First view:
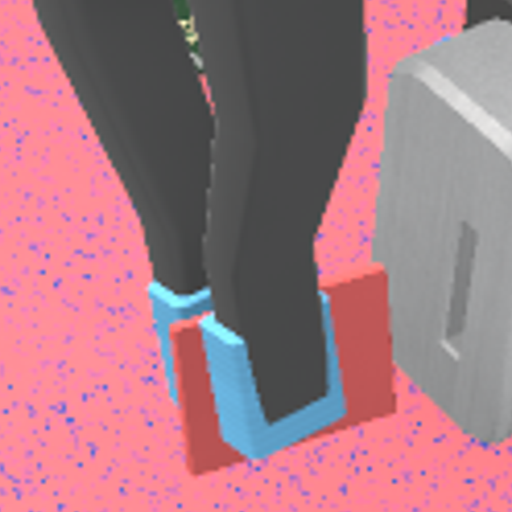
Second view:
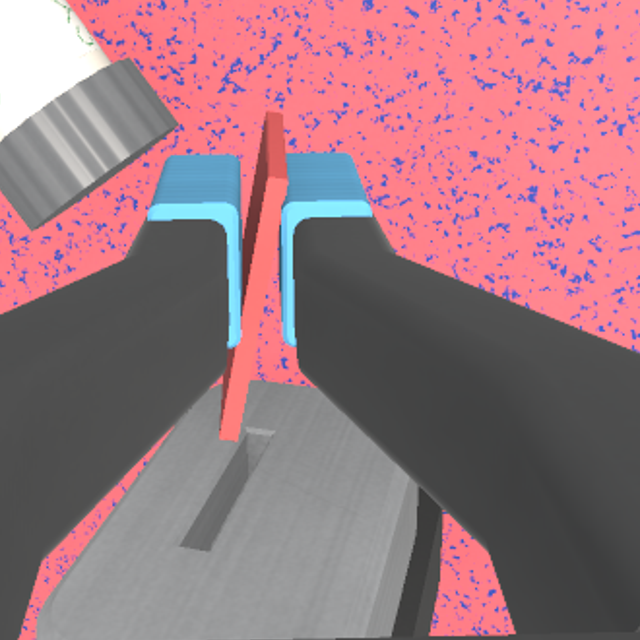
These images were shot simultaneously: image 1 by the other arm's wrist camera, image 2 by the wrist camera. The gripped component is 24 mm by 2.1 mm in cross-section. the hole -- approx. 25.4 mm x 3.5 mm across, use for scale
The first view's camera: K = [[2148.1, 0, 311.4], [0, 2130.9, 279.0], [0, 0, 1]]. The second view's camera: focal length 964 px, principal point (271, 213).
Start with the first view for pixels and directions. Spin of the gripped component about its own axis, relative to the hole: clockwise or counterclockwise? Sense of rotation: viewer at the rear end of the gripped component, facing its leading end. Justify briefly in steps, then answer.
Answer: Across its leading end, its midline runs from (383, 265) to (394, 409)
Matched to the hole, that would run from (395, 279) to (382, 394)
So it's rolled about 18° counterclockwise
=> Counterclockwise

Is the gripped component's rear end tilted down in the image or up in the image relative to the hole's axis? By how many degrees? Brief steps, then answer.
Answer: Leading end at (389, 338)
30 mm back along its center line: (193, 398)
If it were straight, that would be at (214, 428)
The difference has a component of 35.9 px up in the image
At about 7.29 px/mm, that's 35.9 / 7.29 = 4.9 mm
Its rear end leans asin(4.9 / 30) = 9° that way, so its leading end points down in the image
=> Up, 9 degrees

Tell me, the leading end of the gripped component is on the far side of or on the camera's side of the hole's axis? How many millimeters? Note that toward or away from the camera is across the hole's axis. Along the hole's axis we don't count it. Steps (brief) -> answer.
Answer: The first view: leading end at (389, 338), hole at (457, 289)
The second view: leading end at (230, 383), hole at (229, 482)
Let g be the gap along the axis, d the offset away from the first view's camera, and s the offset downward in the first view
s ≈ 1.8 mm
In the first view it looks 11.9 mm out along the axis: 0.87 g + 0.5 d = 11.9
In the second view it looks 0.6 mm across the axis (right is positive): 0.82 d - 0.57 s = 0.6
Solving: g = 12.5 mm, d = 2.0 mm
=> Far side, 2.0 mm

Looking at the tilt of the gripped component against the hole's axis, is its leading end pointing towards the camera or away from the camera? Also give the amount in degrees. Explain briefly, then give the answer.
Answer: If it were straight, the gripped component would be seen about 62° from end-on
It's seen about 69° from end-on
Its rear end leans 69 - 62 = 7° away from the camera, so its leading end points towards the camera
=> Towards, 7 degrees

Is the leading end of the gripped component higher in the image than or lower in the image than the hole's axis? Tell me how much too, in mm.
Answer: Lower, 1.8 mm

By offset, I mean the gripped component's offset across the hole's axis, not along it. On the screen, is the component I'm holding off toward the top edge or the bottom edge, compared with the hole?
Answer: bottom
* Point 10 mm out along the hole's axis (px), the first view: (403, 317)
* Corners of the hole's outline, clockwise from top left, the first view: (458, 219), (474, 233), (457, 356), (442, 342)
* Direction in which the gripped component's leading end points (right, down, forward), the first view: [0.90, -0.27, 0.33]
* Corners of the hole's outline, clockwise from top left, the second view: (247, 429), (271, 432), (207, 548), (178, 542)
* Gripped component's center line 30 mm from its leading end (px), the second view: (273, 158)
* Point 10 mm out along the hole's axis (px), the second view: (226, 412)
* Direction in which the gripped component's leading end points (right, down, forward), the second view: [-0.17, 0.91, 0.37]
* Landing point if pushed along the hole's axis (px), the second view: (233, 470)
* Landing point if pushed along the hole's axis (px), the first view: (457, 303)
